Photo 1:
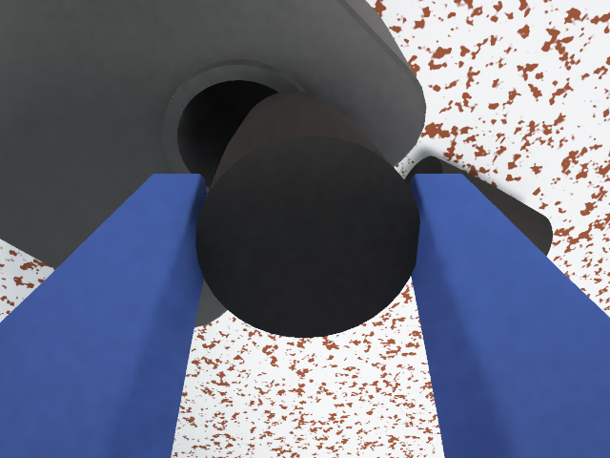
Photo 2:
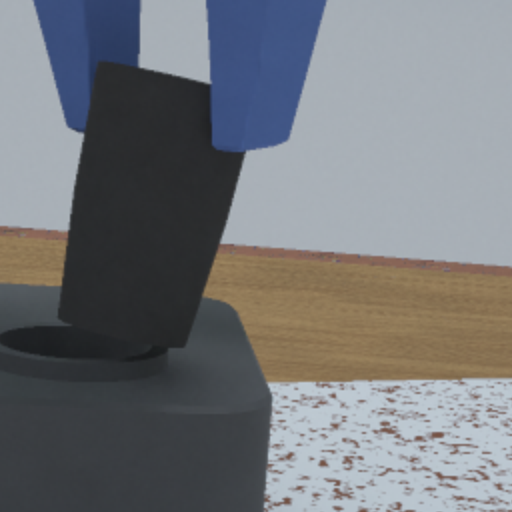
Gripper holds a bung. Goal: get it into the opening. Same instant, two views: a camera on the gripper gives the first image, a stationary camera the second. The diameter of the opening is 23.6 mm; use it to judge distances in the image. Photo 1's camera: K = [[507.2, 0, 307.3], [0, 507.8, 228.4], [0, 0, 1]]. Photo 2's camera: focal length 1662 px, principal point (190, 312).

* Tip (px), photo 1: (293, 147)
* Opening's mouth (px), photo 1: (242, 144)
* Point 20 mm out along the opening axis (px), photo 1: (232, 204)
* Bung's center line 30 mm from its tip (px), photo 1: (305, 216)
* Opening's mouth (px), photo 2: (74, 341)
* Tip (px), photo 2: (121, 331)
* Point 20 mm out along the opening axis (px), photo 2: (81, 211)
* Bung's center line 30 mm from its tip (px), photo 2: (167, 133)
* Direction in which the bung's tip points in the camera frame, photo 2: [-0.23, 0.97, 0.09]
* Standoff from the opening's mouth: 3.2 mm
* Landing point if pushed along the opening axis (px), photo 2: (120, 353)
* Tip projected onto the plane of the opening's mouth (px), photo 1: (293, 139)

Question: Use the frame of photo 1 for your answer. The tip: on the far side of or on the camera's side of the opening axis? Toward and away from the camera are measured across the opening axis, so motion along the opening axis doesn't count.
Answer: Camera's side

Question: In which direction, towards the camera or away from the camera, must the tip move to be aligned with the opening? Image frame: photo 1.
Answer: Away

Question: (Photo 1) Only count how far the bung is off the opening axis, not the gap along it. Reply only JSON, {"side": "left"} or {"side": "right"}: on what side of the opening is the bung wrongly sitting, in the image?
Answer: {"side": "right"}

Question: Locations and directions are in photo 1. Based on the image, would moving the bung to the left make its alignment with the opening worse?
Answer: No

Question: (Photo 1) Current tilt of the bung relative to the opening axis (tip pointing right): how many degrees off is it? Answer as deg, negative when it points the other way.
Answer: -1

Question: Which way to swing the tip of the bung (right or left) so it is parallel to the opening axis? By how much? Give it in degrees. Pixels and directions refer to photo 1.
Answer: Right, 1 deg

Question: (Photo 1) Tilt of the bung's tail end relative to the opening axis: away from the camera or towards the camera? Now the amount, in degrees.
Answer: Towards, 11 deg

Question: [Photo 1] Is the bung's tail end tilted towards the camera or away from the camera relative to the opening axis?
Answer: Towards
